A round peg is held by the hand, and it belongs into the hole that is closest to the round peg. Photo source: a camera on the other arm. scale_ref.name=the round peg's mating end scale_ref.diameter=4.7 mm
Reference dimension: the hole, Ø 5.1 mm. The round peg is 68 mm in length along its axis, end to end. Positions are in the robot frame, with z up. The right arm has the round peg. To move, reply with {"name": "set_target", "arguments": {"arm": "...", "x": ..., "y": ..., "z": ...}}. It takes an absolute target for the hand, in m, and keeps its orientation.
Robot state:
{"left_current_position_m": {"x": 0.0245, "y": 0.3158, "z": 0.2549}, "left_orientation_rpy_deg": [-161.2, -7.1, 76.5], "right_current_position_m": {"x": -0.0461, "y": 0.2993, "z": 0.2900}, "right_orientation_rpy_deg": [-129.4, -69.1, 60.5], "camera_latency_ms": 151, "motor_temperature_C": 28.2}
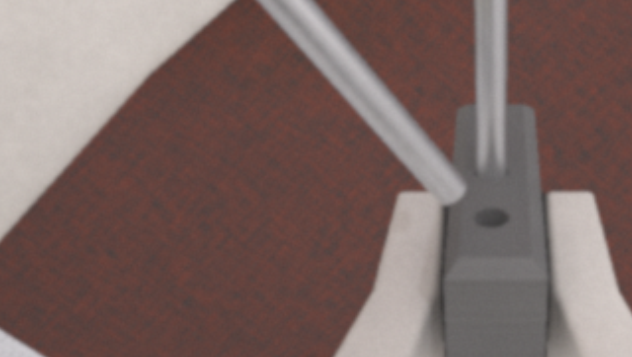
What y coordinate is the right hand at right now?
0.2993
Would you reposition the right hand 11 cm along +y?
{"name": "set_target", "arguments": {"arm": "right", "x": -0.0461, "y": 0.4093, "z": 0.2900}}
